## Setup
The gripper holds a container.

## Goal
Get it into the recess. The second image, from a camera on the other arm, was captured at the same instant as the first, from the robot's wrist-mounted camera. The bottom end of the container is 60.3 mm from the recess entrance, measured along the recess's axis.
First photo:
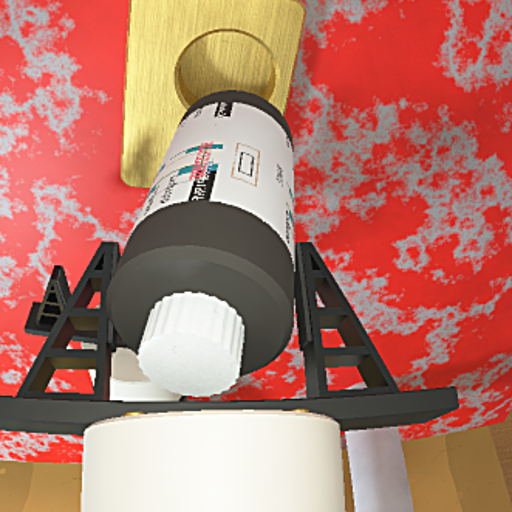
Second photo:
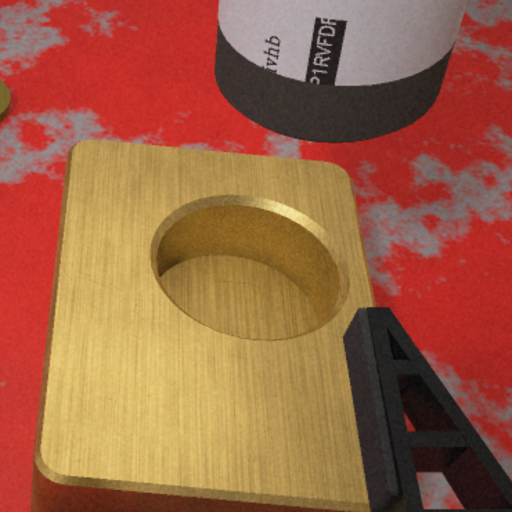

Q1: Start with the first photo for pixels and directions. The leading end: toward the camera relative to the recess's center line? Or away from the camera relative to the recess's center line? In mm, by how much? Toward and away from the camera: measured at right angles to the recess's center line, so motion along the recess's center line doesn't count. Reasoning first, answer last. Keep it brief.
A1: The first photo: leading end at [234, 142], recess at [227, 79]
The second photo: leading end at [323, 79], recess at [249, 262]
Let g be the gap along the axis, d the offset away from the first photo's camera, and s the offset to the right in the first photo
s ≈ 1.1 mm
In the first photo it looks 24.9 mm out along the axis: 0.33 g + 0.94 d - 0.01 s = 24.9
In the second photo it looks 40.6 mm out along the axis: 0.72 g - 0.61 d + 0.32 s = 40.6
Solving: g = 60.4 mm, d = 5.3 mm
=> away, 5.3 mm
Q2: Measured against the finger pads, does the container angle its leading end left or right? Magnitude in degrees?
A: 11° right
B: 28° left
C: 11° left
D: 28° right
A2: A
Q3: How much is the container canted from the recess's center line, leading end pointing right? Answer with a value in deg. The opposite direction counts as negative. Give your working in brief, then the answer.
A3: Leading end at [234, 142]
50 mm back along its center line: [220, 214]
If it were straight, that would be at [239, 216]
The difference has a component of 19.5 px left
At about 3.25 px/mm, that's 19.5 / 3.25 = 6.0 mm
Its tail end leans asin(6.0 / 50) = 7° that way, so its leading end points right
=> +7
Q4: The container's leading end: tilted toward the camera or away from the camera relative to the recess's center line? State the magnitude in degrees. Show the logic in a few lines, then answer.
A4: If it were straight, the container would be seen about 27° from end-on
It's seen about 27° from end-on
Its tail end leans 27 - 27 = 0°
=> 0°
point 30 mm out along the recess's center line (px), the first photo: [228, 102]
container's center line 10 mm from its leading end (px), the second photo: [331, 36]
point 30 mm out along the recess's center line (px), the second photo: [277, 175]
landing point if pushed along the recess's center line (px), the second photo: [258, 276]
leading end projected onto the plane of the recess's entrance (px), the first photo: [230, 88]
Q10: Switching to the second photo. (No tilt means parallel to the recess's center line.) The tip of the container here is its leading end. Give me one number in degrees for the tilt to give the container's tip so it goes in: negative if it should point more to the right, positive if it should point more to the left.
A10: +7°
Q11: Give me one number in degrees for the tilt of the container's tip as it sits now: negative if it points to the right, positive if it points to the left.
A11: -7°
